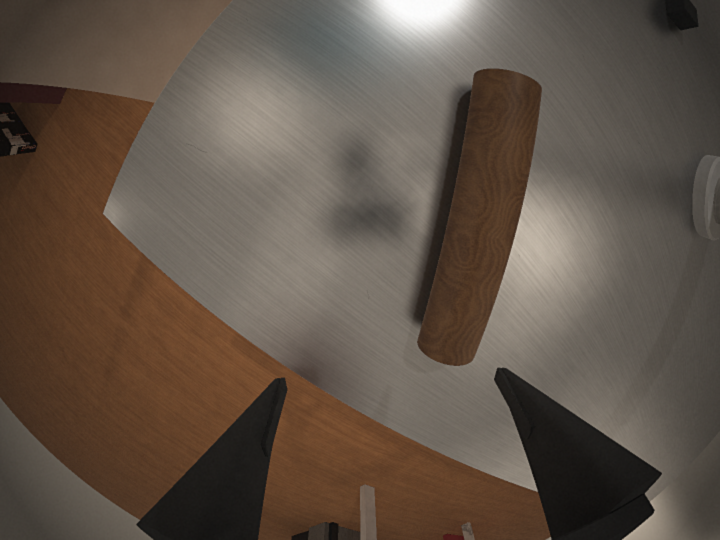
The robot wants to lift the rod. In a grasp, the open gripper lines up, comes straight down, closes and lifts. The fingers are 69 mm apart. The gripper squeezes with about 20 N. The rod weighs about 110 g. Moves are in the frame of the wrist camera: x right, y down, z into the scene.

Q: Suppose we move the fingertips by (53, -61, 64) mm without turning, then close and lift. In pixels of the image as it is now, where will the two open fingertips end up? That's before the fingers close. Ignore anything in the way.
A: (416, 223) and (530, 225)

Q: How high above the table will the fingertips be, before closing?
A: 19 mm

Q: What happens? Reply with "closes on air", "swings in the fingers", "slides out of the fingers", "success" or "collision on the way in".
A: success

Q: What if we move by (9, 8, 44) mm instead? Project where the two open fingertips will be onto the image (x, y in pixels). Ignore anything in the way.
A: (328, 365) and (472, 358)

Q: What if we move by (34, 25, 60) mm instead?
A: (380, 387) and (500, 376)

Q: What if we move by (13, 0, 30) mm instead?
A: (334, 358) and (493, 349)

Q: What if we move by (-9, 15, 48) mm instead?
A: (293, 375) and (434, 372)

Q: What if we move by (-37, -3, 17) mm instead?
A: (208, 353) and (383, 356)

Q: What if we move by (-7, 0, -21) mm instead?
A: (245, 408) and (503, 399)

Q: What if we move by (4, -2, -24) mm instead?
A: (278, 412) and (543, 392)

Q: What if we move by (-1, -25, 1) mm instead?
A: (279, 306) and (495, 299)
